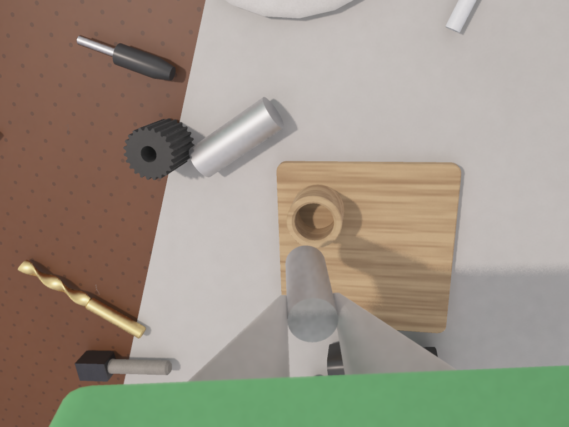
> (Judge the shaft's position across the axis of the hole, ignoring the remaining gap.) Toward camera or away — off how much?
9.0 mm away from the camera.

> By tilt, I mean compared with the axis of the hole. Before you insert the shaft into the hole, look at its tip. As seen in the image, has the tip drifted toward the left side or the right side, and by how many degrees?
The left side, 10 degrees

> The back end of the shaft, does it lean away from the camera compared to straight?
No

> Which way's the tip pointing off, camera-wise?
Away from the camera.

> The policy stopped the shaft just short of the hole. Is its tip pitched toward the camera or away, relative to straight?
Its tip is pitched away from the camera.
